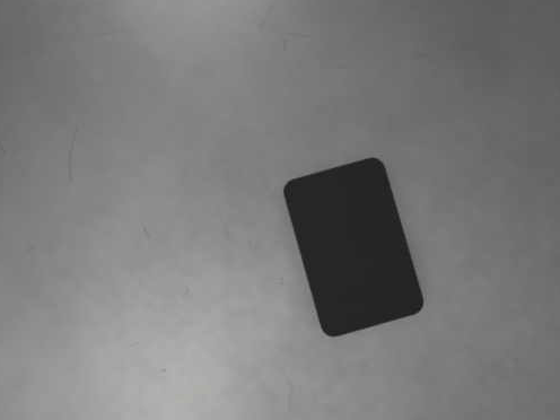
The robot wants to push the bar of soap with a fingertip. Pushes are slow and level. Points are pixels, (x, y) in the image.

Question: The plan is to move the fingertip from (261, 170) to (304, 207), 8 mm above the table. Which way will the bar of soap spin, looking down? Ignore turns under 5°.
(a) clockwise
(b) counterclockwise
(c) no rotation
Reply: c
